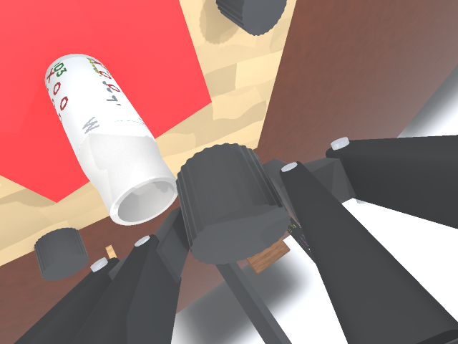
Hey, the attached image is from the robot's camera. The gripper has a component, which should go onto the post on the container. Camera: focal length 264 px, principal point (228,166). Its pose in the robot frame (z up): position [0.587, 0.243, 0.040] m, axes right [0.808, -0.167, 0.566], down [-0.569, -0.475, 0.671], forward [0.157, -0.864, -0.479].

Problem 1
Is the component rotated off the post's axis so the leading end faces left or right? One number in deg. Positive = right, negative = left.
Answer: 15.3

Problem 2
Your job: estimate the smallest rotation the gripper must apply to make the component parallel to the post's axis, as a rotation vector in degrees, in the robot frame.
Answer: [12, 15, 0]

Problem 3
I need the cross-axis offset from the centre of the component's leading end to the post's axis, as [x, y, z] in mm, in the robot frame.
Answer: [-31.0, 0.6, 0.0]

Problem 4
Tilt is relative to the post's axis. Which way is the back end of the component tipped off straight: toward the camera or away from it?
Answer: The back end is tipped toward the camera.

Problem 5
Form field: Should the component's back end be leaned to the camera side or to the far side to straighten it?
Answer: The back end should be leaned 11.2° to the far side.

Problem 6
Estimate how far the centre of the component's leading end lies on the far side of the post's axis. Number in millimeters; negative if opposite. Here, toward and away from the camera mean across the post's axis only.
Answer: -0.5

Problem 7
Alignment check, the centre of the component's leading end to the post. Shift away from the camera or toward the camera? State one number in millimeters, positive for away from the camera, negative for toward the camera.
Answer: 0.5

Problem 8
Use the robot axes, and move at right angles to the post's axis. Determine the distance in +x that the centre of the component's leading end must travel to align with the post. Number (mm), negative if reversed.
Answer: -31.0

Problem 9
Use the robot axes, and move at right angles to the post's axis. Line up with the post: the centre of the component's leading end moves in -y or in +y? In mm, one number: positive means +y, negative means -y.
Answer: 0.6

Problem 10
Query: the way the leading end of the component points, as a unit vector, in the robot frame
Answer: [0.26, -0.20, -0.95]
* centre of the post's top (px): (147,202)
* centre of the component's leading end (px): (219,176)
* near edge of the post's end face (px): (132,187)
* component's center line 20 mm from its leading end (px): (233,214)
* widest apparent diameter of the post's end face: 73 px
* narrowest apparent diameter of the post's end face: 37 px
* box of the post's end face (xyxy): [112, 177, 178, 225]
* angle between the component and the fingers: 39.6 degrees
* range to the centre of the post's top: 11.9 cm
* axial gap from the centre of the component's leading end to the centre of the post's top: 9.6 mm
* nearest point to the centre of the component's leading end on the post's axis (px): (157,219)
